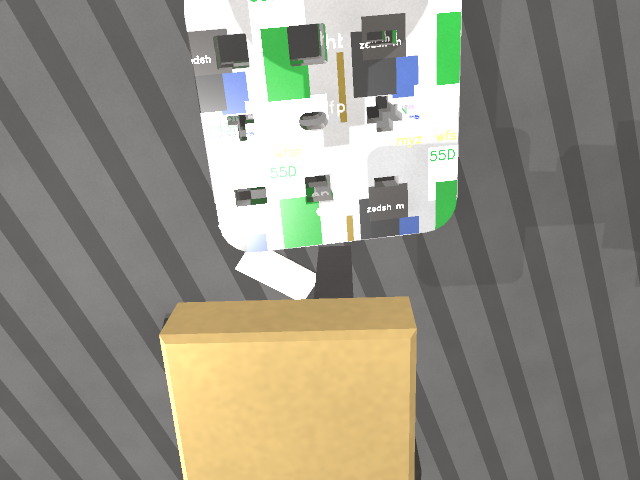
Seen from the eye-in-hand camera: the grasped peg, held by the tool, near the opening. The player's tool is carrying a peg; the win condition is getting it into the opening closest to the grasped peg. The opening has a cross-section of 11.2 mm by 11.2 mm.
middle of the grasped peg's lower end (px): (335, 260)
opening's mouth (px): (319, 189)
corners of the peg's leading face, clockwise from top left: (318, 246), (350, 245), (351, 274), (320, 275)
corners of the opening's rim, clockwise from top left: (304, 177), (331, 174), (333, 200), (307, 203)
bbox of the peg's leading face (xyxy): [318, 245, 351, 275]
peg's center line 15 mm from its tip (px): (335, 281)
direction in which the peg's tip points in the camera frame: [0.03, -0.36, 0.93]
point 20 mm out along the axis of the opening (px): (325, 205)
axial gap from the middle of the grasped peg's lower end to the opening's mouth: 66.4 mm
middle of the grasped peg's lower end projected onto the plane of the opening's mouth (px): (313, 192)
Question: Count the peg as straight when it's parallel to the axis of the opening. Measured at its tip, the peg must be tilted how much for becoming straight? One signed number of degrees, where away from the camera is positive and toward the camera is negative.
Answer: -5°
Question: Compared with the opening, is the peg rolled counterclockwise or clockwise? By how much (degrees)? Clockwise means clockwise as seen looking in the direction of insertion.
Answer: 2 degrees clockwise
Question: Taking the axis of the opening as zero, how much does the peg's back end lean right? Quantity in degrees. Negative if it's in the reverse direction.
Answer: -7
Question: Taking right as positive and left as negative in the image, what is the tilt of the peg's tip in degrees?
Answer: 7°
